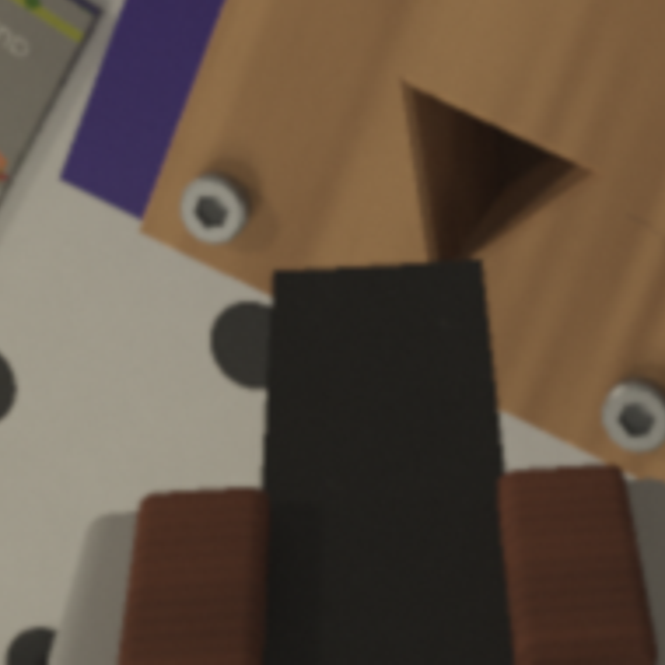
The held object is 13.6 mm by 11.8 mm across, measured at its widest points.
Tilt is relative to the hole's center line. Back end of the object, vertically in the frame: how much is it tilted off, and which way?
10°, down
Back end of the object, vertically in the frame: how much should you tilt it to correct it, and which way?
10°, up
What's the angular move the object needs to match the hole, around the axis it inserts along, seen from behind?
21 degrees clockwise
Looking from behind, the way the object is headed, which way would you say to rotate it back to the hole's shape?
Clockwise.
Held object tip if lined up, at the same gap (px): (373, 325)
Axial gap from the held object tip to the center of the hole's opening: 27.1 mm
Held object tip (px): (379, 313)
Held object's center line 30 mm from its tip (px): (388, 637)
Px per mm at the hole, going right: 12.5
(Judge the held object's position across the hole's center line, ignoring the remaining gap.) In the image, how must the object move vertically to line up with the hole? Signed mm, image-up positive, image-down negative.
-0.8 mm
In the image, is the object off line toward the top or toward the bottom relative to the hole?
Toward the top
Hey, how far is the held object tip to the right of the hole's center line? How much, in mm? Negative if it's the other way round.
+0.4
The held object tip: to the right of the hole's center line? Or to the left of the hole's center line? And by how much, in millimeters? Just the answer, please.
Right, 0.4 mm
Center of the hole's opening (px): (479, 182)
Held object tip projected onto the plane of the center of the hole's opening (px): (484, 171)
